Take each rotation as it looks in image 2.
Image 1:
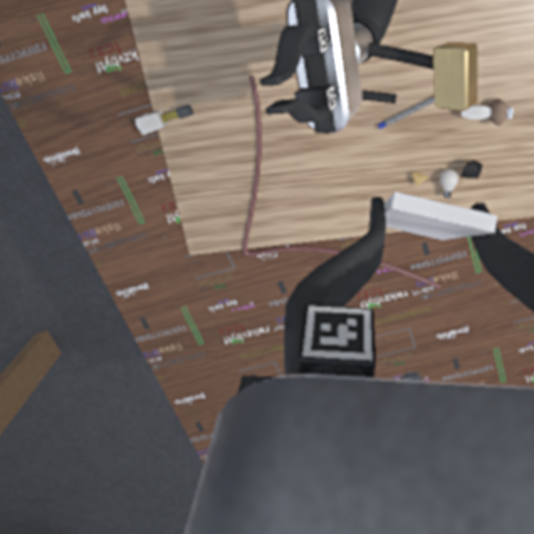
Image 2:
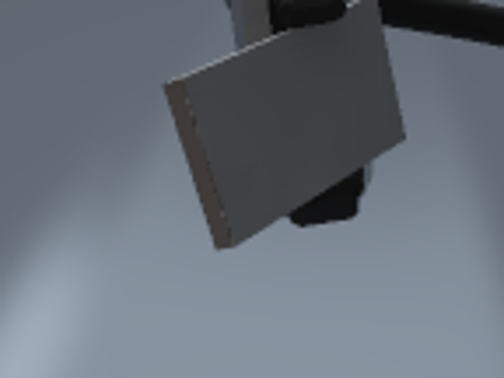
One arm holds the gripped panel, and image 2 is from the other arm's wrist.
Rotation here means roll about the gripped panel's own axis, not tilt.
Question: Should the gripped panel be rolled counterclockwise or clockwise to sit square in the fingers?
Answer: clockwise
